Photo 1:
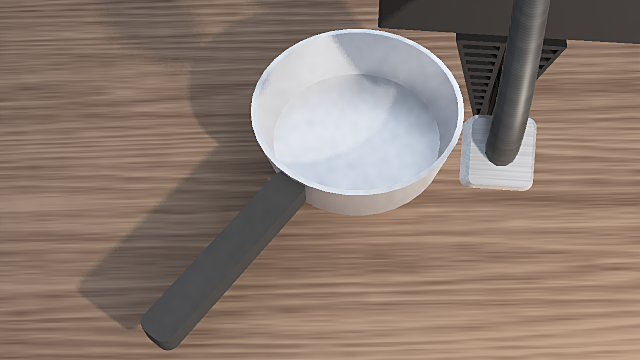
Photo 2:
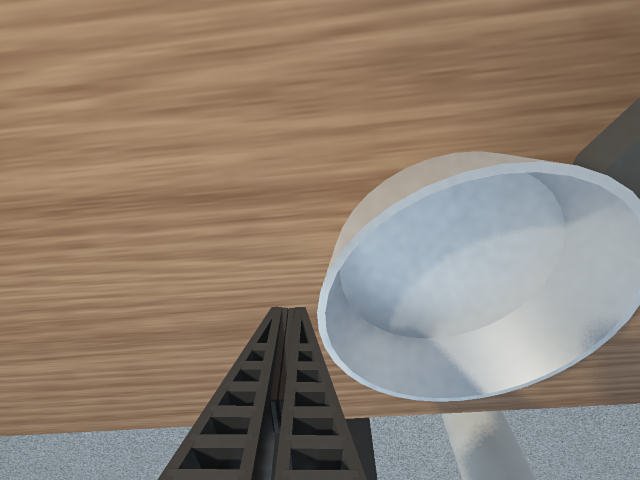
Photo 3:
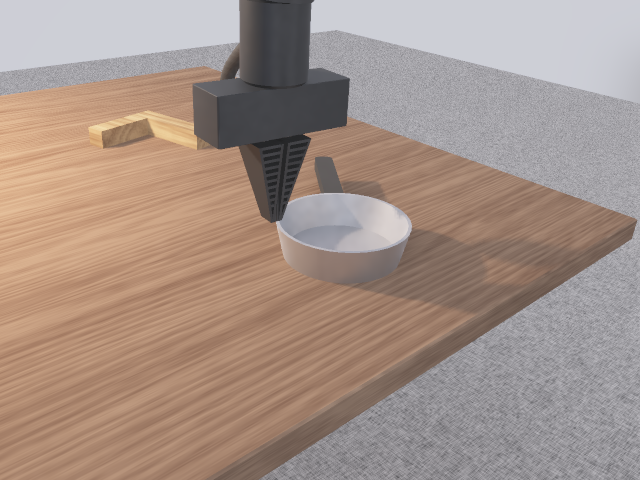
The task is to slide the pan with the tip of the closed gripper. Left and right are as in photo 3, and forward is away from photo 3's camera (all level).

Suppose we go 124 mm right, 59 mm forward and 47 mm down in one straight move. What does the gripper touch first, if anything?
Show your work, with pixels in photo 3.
Path of the gripper's tip: (271, 218) to (389, 239)
Height above the table: 55 mm to 8 mm
After 137 mm, a finger hits the pan at (404, 216).
Answer: The pan
